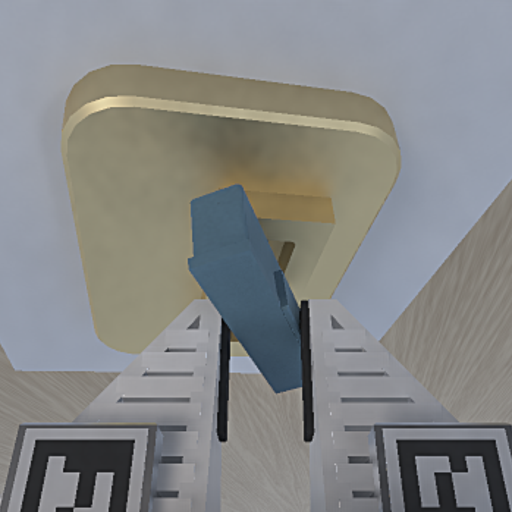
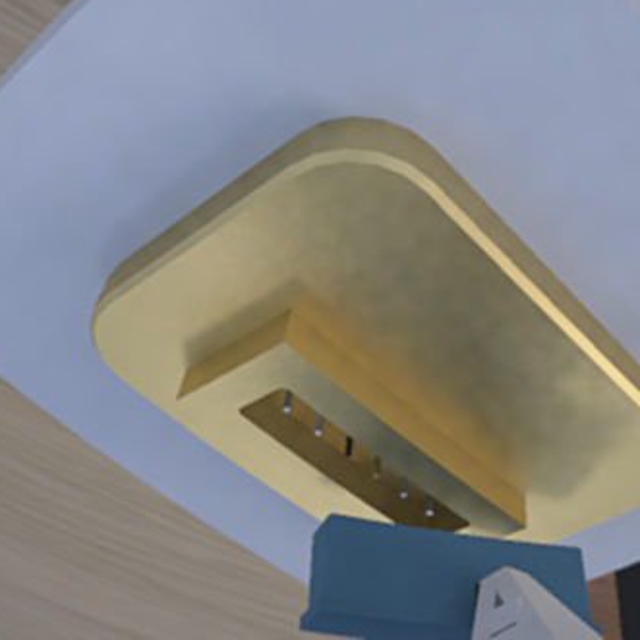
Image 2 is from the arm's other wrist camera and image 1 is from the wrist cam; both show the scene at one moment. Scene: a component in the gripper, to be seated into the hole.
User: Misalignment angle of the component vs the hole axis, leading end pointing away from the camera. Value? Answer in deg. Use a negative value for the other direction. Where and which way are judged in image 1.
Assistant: 6
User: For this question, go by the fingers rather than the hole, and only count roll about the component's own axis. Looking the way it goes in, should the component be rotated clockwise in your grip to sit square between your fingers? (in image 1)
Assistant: Yes
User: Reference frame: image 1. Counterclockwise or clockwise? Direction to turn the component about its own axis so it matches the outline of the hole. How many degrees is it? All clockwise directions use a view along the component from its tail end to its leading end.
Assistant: Clockwise, 29°
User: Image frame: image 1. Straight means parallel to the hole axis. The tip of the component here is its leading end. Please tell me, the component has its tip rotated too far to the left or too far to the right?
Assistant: Too far to the left.
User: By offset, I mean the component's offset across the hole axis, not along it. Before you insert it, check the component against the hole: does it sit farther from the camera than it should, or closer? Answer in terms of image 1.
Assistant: Closer
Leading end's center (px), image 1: (256, 269)
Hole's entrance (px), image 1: (253, 299)
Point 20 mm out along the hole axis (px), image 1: (260, 385)
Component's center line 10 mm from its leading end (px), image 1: (262, 313)
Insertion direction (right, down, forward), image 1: [-0.08, -0.89, 0.44]
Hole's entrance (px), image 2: (361, 474)
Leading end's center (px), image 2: (451, 544)
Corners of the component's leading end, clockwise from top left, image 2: (329, 511), (583, 546), (555, 569), (310, 535)
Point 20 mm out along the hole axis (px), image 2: (347, 599)
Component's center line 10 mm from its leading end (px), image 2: (453, 607)
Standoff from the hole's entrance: 4.4 mm
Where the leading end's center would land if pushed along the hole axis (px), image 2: (451, 520)
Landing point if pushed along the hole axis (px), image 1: (254, 250)
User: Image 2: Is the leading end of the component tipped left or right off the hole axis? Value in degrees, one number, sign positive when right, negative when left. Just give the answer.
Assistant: -4
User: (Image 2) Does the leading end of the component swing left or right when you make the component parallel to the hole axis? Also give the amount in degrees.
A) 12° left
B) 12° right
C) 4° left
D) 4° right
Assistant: D
